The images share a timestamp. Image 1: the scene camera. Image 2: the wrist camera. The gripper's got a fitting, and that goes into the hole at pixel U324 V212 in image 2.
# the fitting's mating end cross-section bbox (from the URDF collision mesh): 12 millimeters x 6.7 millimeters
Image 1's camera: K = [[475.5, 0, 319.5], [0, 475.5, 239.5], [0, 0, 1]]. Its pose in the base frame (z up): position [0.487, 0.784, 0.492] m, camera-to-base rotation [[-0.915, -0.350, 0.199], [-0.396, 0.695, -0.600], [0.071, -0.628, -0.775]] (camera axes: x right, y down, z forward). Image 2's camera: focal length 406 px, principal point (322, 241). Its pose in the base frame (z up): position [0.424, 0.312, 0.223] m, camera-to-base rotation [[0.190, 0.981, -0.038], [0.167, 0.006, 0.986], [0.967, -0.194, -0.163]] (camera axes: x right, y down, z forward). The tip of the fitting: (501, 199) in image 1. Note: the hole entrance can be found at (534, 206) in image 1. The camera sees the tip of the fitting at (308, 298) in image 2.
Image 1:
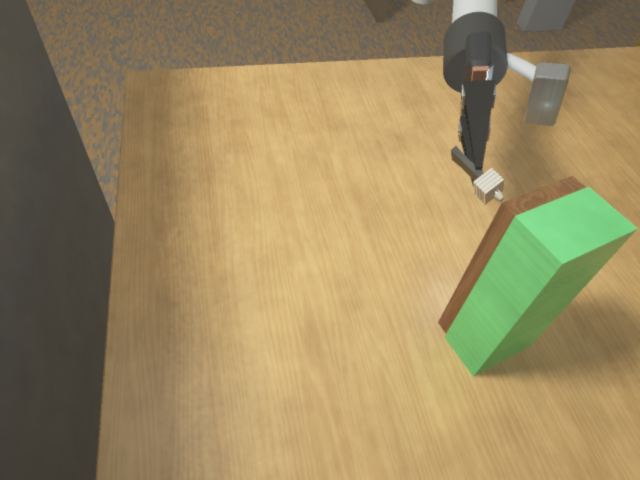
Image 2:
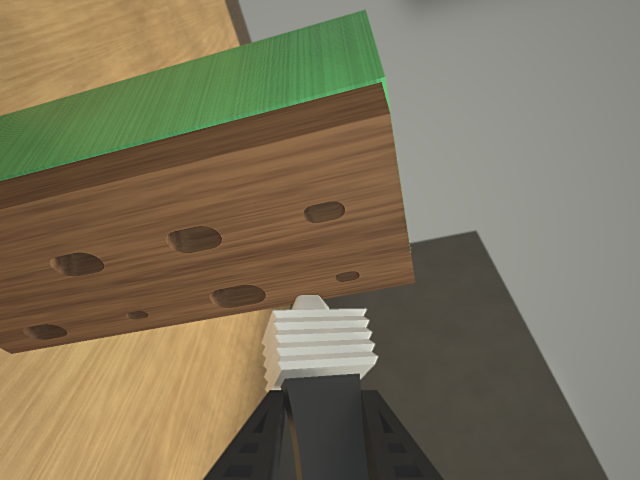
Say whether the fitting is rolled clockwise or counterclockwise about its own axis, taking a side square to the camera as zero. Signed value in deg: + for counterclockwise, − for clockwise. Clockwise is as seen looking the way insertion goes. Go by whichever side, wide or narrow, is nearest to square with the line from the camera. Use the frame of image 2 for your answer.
-17
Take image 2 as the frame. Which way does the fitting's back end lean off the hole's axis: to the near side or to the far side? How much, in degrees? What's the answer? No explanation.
5° to the far side
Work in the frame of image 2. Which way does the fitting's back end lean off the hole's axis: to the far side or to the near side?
far side
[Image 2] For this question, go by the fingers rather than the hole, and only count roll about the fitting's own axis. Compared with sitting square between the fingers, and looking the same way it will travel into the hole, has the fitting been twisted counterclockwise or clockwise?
clockwise
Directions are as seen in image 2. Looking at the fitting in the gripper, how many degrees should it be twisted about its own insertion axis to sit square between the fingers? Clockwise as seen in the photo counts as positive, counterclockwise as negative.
-15°
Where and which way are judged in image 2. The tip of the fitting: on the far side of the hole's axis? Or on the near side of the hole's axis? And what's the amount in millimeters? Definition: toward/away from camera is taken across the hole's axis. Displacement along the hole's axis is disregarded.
14 mm to the far side
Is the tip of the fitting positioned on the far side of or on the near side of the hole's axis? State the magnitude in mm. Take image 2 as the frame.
14 mm to the far side
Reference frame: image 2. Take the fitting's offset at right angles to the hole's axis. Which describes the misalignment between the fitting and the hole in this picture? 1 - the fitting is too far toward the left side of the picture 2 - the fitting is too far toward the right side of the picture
1
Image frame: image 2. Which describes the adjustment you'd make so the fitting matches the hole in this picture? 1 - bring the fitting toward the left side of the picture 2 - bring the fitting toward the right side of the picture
2
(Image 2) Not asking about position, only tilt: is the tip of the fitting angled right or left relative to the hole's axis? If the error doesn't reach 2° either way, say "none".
left
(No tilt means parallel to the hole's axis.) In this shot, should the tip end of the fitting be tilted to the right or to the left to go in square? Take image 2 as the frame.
It should be tilted to the right.
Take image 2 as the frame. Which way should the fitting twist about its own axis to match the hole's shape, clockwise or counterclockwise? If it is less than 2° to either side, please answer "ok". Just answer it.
counterclockwise
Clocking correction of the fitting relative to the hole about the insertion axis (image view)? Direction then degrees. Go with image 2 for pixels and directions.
CCW 29 deg
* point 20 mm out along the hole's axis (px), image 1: (518, 191)
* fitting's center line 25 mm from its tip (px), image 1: (482, 181)
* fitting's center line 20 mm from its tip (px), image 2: (317, 360)
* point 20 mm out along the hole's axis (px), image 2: (327, 261)
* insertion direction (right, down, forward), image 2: [-0.04, -0.76, 0.65]
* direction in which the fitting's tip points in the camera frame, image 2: [-0.15, -0.80, 0.58]
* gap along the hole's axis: 23 mm
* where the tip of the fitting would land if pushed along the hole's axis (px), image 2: (306, 241)
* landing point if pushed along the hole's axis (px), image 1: (519, 217)
